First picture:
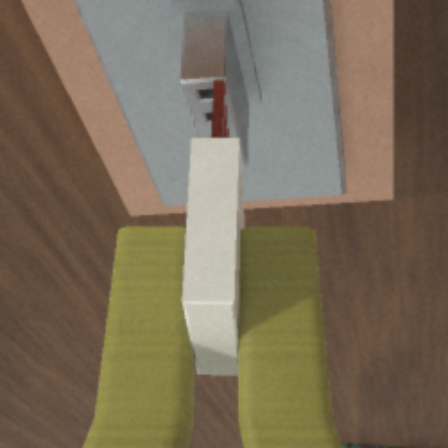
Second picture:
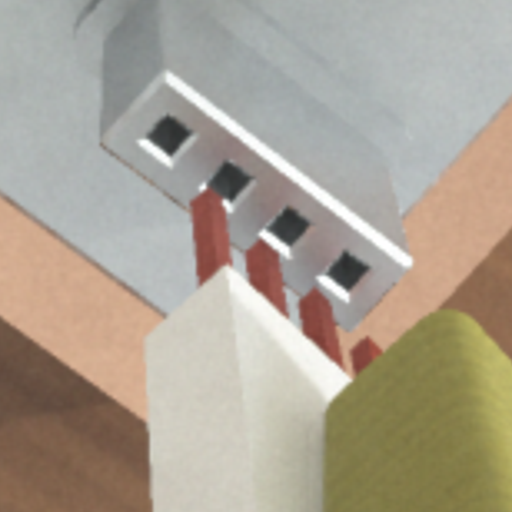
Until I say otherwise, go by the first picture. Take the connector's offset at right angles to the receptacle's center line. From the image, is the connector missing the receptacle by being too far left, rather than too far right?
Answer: No
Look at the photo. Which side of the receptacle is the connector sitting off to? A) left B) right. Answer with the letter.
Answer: B
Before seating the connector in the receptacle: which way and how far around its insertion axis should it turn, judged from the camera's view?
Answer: counterclockwise 6.5°
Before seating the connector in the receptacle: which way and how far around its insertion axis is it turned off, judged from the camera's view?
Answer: clockwise 6.5°
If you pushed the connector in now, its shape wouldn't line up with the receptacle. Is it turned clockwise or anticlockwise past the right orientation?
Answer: It's turned clockwise past it.
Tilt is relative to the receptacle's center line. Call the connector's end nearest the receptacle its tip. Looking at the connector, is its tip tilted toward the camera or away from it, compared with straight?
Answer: away
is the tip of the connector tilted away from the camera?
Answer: yes
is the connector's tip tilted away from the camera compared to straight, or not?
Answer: yes
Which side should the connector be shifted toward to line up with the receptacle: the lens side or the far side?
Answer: the far side
